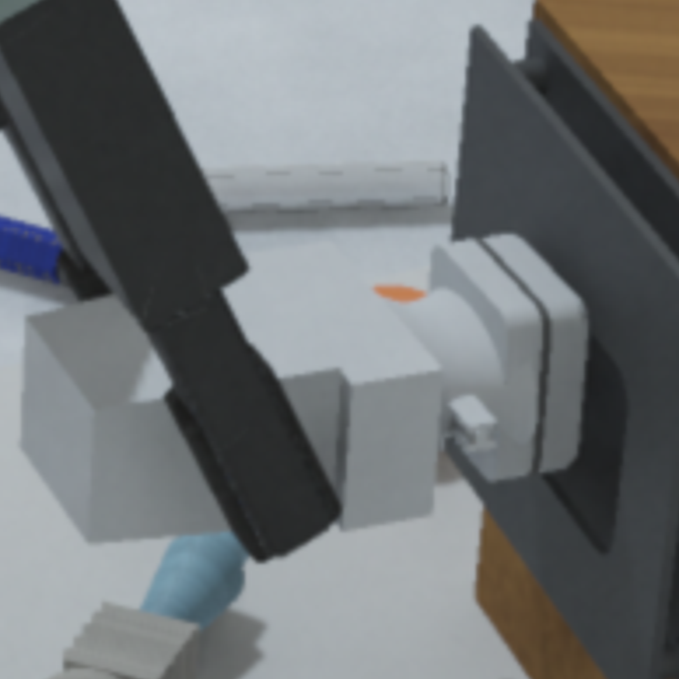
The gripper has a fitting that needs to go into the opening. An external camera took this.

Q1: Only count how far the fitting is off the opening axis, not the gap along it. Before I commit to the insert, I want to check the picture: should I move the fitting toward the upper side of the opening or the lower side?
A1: Move it toward the lower side in the picture.
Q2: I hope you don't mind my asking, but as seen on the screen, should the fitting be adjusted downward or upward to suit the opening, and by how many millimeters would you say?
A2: Downward, 9.4 mm
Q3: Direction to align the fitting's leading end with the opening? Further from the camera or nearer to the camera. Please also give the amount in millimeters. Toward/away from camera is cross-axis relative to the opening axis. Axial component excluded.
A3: 3.8 mm nearer
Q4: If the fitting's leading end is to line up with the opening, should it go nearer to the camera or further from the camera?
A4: nearer
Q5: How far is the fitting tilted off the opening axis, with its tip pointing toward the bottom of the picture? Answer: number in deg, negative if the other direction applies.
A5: -1.1
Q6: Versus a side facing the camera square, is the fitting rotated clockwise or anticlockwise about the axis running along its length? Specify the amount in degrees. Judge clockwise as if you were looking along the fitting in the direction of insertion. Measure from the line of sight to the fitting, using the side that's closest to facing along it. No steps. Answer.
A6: 31.0° clockwise
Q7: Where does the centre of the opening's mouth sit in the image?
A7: (578, 421)
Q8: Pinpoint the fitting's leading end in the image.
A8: (544, 348)
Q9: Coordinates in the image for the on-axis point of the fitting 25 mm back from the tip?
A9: (357, 379)
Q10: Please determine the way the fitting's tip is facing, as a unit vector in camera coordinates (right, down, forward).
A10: [0.87, -0.09, 0.48]
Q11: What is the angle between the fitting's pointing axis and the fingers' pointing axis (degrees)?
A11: 64.1
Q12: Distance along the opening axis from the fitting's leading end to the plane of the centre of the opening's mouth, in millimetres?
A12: 1.5 mm
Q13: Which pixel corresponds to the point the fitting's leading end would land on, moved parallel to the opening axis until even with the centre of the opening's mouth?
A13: (556, 347)
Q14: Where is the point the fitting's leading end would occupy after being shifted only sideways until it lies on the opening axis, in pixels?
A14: (566, 423)
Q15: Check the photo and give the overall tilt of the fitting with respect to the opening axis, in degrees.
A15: 2.1
